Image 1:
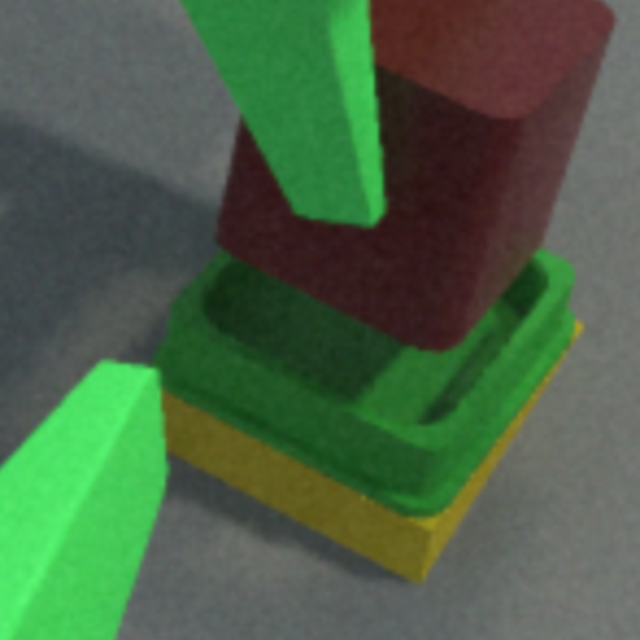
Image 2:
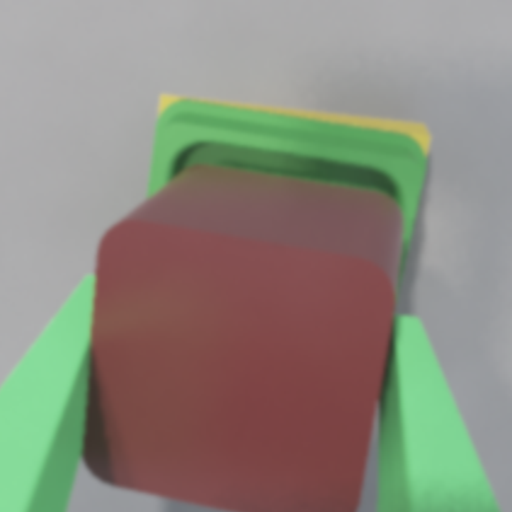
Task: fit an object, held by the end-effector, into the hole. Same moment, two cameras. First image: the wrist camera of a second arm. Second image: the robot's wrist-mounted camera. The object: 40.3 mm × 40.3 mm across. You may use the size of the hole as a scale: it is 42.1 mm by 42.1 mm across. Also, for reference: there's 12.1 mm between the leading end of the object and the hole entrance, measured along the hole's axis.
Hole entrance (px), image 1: [377, 290]
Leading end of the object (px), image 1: [383, 235]
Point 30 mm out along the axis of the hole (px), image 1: [401, 142]
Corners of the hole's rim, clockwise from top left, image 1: [330, 161], [558, 270], [429, 435], [187, 310]
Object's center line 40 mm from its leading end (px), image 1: [445, 10]
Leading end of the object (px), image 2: [274, 289]
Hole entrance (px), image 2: [271, 264]
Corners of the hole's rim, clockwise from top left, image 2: [175, 138], [406, 174], [362, 383], [147, 348]
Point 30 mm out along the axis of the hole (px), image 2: [266, 328]
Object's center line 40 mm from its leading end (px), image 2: [229, 377]
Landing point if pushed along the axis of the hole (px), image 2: [276, 265]
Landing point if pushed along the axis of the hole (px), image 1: [374, 292]

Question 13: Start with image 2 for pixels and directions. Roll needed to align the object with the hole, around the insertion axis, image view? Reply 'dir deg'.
cw 2

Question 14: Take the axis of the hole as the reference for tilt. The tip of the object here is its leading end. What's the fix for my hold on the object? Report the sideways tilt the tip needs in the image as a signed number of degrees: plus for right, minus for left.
-8°

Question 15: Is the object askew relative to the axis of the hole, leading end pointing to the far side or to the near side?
Far side

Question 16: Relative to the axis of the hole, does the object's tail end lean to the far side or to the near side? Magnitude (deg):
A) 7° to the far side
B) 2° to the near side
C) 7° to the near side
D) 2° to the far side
B

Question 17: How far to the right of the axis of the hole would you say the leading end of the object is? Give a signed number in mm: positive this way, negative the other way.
0.8
